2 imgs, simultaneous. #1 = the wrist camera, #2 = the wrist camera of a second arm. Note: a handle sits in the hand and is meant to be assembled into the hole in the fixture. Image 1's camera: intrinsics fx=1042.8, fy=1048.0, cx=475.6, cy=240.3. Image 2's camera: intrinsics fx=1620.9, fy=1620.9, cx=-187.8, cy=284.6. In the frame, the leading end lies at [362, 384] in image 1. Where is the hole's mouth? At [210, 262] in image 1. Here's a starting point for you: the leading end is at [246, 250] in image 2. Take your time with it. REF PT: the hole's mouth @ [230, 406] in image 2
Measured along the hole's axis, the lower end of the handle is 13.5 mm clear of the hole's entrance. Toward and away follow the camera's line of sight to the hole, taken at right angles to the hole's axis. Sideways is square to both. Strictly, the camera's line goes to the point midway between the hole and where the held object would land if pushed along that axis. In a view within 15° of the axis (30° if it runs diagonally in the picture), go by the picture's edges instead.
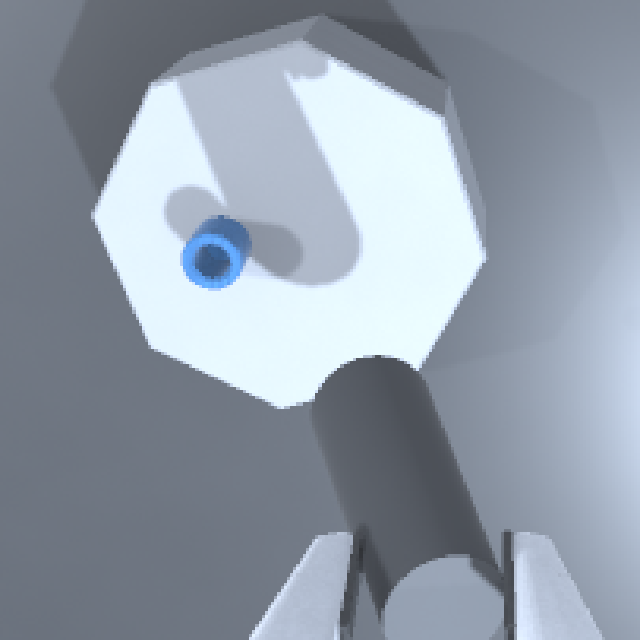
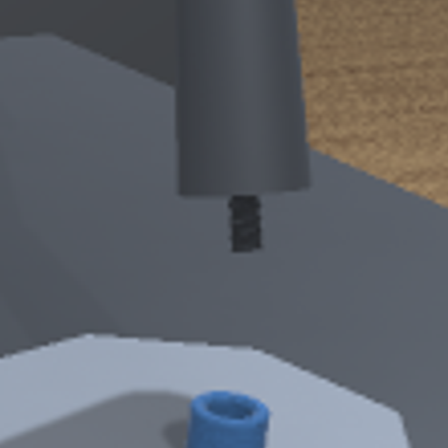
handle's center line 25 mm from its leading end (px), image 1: [386, 450]
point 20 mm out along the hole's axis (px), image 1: [185, 304]
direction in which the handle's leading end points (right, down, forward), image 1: [-0.27, -0.34, 0.90]
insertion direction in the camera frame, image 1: [0.00, -0.37, 0.93]
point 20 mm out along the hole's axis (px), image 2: [243, 289]
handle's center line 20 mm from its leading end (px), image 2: [241, 136]
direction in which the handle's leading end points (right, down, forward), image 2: [0.08, 0.99, 0.11]
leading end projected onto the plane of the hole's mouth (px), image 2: [238, 320]
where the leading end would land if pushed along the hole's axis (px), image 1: [368, 353]

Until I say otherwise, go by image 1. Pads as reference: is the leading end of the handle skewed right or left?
left

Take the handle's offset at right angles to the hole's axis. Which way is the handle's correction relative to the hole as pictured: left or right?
Left

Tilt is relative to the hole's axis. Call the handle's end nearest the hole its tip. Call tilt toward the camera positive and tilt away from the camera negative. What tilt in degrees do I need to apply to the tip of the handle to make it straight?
+7°

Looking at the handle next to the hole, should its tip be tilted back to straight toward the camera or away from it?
Its tip should be tilted back toward the camera.

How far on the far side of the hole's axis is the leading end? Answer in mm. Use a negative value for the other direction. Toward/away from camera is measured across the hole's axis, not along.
7

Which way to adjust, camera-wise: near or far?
Near.
